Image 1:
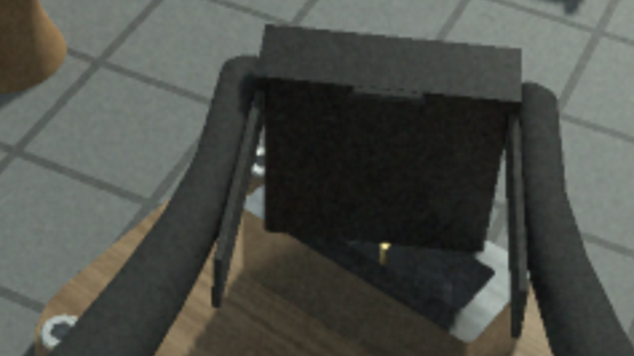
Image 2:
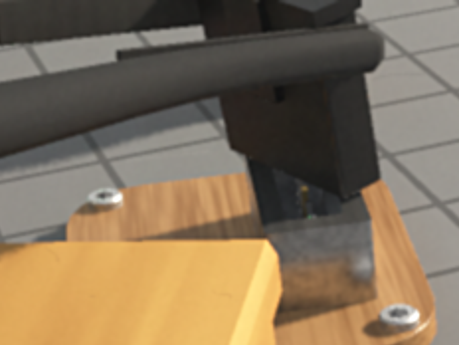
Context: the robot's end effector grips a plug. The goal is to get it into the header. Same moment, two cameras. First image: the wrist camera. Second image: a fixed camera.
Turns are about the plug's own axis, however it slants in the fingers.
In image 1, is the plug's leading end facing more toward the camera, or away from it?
away
